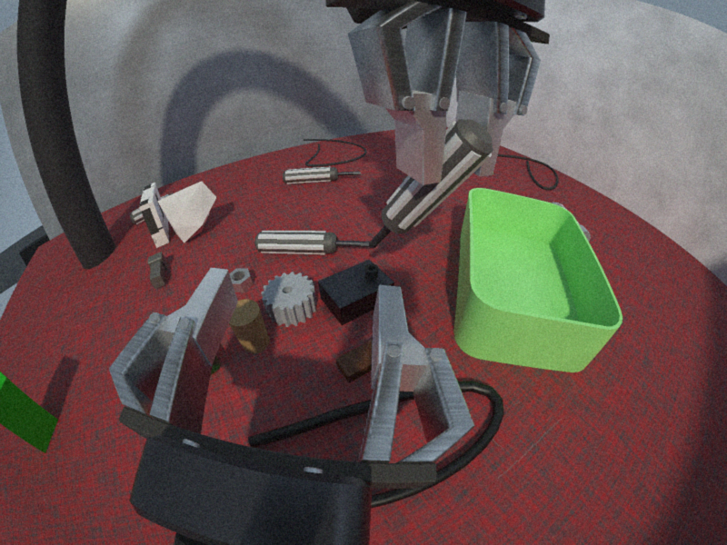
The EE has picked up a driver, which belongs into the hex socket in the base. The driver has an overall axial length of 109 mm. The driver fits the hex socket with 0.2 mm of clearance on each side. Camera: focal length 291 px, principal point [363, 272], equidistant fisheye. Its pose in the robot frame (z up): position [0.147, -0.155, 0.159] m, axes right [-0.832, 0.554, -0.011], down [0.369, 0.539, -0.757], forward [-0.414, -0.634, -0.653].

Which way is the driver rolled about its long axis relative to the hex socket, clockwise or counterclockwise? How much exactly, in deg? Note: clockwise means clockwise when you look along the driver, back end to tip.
Unclear from this view: probably between 34° clockwise and 15° counterclockwise. I'd look again from closer, or from another side.
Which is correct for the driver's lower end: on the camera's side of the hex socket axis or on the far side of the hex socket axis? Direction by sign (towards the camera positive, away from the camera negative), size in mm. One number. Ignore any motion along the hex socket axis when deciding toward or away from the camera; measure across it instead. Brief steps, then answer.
Tip at [371, 245], hex socket at [371, 268]
Gap along the axis ≈ 18.9 mm
Pushed straight in, it lands at [371, 267]
Its miss has a component of 0.9 px away from the camera
Scale that way ≈ 0.9 px/mm
Offset = 0.9 / 0.9 = 1.0 mm
So: -1.0
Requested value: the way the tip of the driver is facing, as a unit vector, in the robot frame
[0.10, -0.56, -0.82]
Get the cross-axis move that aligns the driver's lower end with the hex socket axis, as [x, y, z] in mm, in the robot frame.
[0.7, 0.7, 0.0]
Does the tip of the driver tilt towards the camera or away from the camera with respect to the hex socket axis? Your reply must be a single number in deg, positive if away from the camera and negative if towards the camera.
26
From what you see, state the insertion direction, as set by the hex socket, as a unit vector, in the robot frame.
[0.00, 0.00, -1.00]
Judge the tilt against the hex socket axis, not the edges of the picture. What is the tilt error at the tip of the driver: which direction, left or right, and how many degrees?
Left, 24°
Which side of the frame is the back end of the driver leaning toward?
Right
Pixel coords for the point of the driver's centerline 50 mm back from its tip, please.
[409, 205]
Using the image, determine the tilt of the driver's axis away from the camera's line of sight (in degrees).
37°
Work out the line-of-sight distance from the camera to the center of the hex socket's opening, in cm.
20.6 cm
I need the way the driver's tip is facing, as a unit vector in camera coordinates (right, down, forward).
[-0.38, 0.36, 0.85]
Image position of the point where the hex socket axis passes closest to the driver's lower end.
[371, 246]
